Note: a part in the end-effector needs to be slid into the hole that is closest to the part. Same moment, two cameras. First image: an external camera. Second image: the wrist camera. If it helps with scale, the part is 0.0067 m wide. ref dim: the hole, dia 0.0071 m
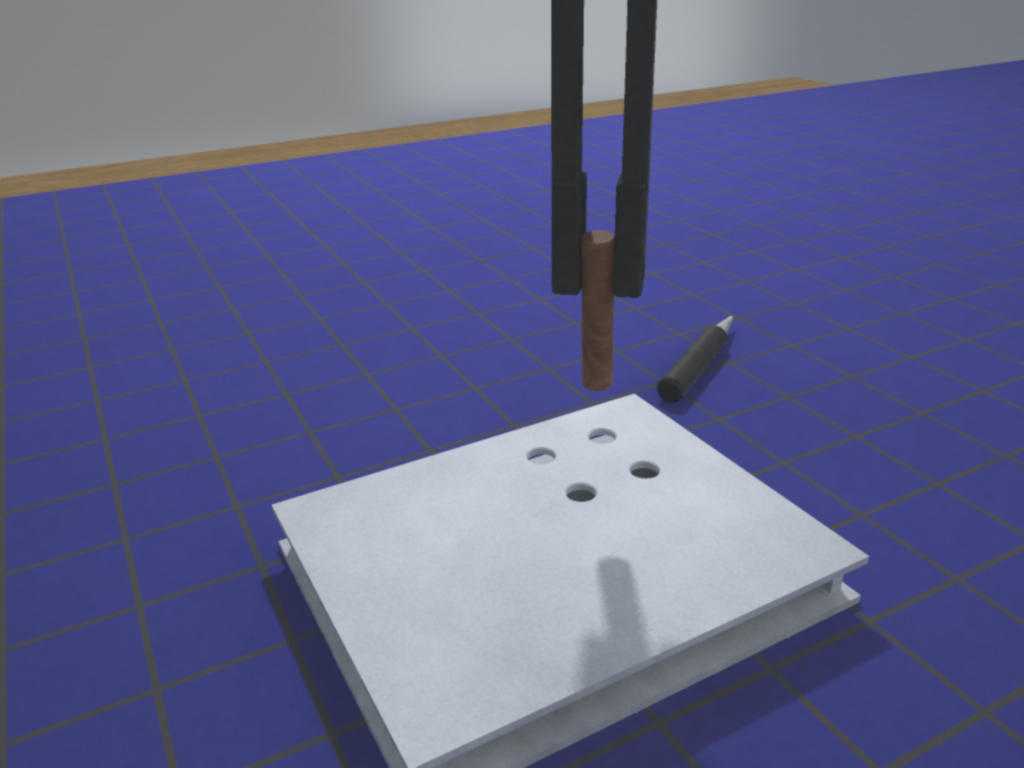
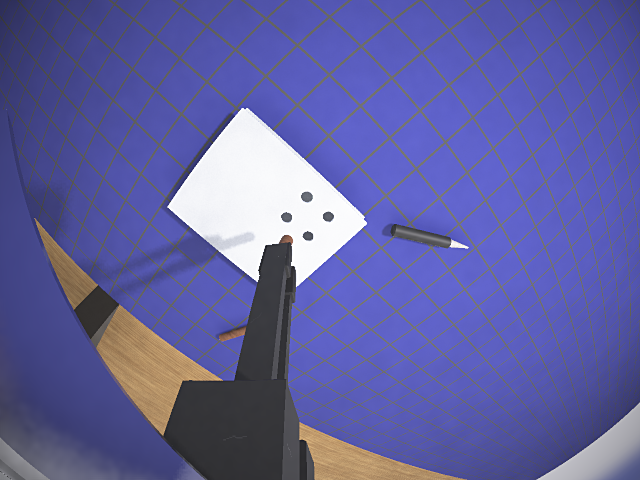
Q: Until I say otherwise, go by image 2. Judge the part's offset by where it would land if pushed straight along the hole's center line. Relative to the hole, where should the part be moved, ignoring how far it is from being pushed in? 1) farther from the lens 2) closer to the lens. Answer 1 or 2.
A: 2

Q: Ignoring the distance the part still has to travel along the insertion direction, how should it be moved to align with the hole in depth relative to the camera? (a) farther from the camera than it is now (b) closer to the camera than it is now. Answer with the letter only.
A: b

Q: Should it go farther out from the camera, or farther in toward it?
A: Farther in toward the camera, 1.5 mm.

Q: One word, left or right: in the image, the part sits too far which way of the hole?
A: right

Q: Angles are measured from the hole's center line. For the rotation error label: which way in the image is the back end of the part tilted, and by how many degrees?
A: Left, 6°
